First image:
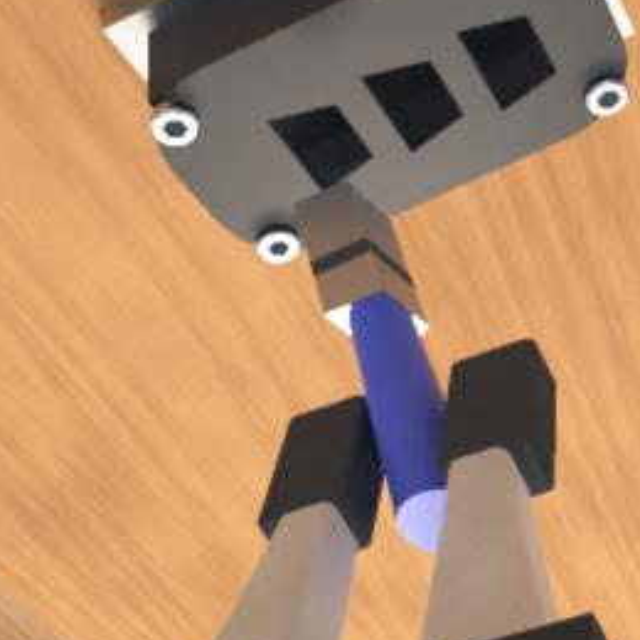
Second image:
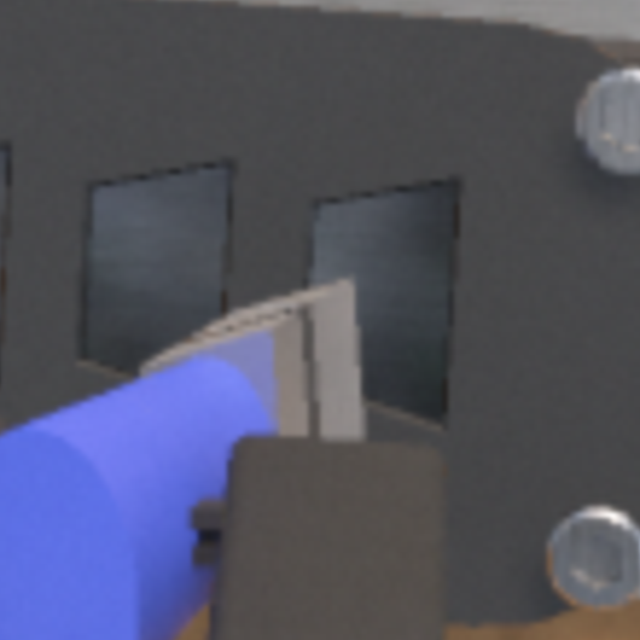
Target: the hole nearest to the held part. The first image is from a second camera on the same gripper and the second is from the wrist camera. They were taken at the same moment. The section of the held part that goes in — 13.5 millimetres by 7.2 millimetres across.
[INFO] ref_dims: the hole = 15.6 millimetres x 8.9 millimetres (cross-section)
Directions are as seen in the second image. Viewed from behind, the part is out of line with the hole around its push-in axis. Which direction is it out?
Counterclockwise
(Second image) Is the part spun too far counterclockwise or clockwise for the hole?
Counterclockwise
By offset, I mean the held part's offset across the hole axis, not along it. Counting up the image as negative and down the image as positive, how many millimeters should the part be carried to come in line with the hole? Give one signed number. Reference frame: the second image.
-2 mm
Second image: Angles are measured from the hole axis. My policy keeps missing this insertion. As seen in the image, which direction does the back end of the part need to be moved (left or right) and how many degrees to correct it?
Right, 6 degrees
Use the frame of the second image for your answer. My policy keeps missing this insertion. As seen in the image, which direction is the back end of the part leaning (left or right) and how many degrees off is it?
Left, 6 degrees
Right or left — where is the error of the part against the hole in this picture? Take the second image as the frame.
Left
